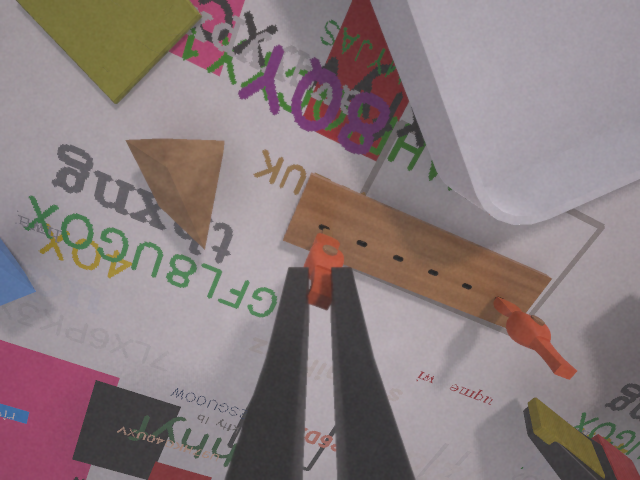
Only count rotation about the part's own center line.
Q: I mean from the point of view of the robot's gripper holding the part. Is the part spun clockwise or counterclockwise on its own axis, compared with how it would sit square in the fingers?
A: Clockwise
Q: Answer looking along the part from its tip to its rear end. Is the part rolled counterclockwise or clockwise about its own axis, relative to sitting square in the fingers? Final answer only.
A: Counterclockwise
